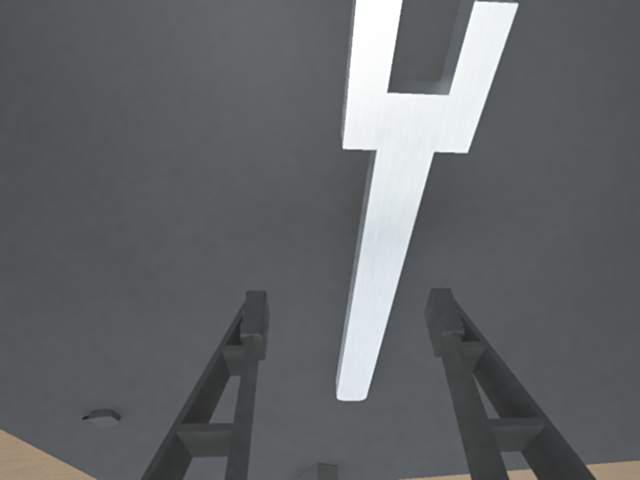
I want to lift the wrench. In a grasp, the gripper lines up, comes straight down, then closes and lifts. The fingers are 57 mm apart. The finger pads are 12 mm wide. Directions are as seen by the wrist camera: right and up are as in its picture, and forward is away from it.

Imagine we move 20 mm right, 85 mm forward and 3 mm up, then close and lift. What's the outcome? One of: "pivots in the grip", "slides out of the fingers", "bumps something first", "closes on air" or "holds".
holds

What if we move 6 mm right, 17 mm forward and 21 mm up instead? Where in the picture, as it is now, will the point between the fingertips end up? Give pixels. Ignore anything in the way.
(360, 243)

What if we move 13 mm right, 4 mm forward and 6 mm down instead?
(383, 316)
